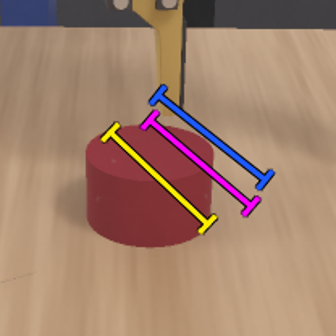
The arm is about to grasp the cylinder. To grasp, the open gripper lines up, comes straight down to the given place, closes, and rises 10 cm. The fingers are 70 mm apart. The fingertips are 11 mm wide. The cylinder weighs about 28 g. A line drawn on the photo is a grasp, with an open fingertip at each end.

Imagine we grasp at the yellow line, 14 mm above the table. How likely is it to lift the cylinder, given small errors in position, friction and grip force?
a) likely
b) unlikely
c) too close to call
a
